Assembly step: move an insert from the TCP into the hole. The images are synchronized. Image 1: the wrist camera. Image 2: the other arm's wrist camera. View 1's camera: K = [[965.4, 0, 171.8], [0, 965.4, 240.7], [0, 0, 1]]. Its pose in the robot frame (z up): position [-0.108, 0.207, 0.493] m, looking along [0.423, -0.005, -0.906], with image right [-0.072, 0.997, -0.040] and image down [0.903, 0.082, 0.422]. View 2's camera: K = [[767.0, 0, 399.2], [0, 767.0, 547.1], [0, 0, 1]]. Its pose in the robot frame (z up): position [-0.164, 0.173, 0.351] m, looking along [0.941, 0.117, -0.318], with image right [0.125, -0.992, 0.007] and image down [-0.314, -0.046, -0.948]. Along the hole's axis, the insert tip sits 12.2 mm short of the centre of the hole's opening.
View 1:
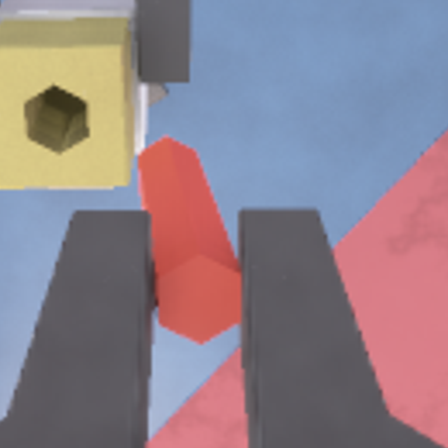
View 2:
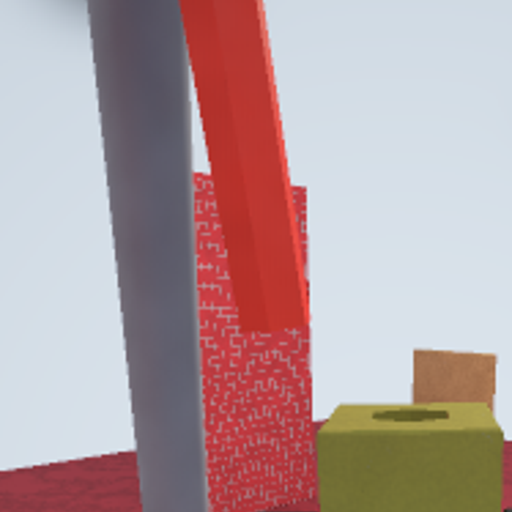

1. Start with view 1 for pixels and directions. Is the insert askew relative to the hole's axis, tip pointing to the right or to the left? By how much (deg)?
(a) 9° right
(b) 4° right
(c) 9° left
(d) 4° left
d
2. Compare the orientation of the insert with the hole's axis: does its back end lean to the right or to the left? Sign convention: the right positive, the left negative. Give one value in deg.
4
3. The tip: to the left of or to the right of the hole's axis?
Right
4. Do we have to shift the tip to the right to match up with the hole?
No
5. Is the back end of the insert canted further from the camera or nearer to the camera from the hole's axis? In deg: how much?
6° nearer
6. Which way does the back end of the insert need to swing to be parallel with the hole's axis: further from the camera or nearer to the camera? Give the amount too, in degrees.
6° further
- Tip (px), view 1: [167, 168]
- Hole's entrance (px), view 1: [56, 120]
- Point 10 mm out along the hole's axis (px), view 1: [48, 139]
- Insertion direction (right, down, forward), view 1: [0.02, -0.42, 0.91]
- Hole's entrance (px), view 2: [410, 415]
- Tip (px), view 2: [276, 326]
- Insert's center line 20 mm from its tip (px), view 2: [250, 172]
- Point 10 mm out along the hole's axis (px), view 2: [409, 342]
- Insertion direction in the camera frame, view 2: [0.02, 0.95, 0.31]
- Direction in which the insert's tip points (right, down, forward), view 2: [0.11, 0.91, 0.39]
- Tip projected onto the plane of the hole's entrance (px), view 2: [282, 412]
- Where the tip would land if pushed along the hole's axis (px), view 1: [168, 143]
